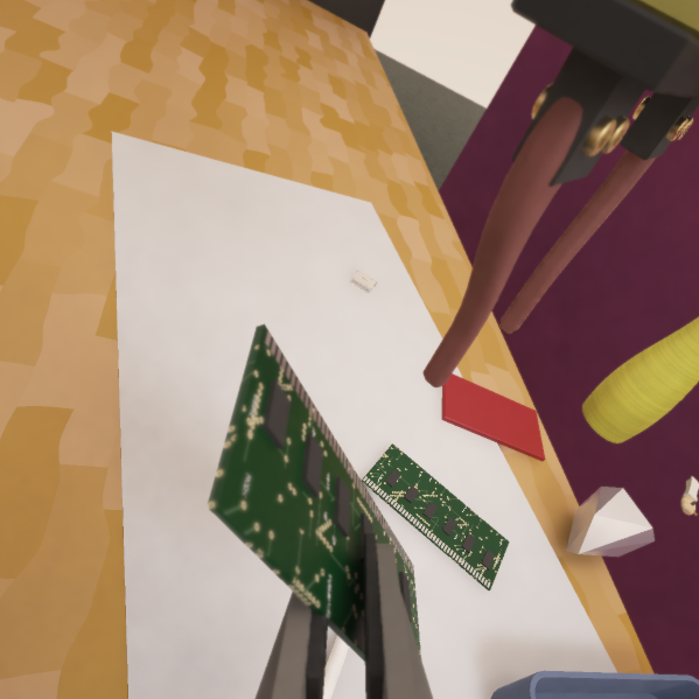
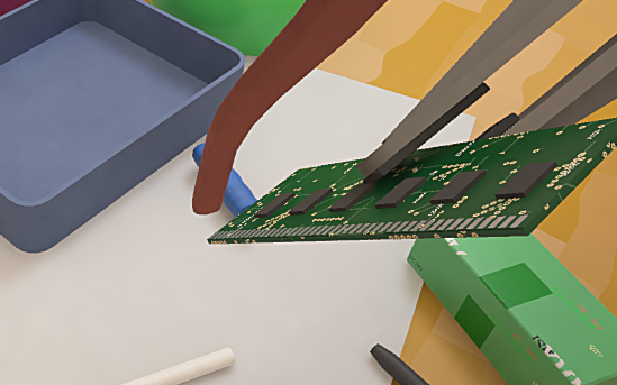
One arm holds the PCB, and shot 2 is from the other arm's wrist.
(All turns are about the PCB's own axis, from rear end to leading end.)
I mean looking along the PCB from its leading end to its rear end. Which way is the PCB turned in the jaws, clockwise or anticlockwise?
clockwise
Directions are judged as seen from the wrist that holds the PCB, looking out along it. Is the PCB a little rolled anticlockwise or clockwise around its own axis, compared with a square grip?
anticlockwise
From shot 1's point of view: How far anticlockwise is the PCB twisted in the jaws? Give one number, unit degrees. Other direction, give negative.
22.4
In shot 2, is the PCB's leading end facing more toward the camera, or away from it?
toward
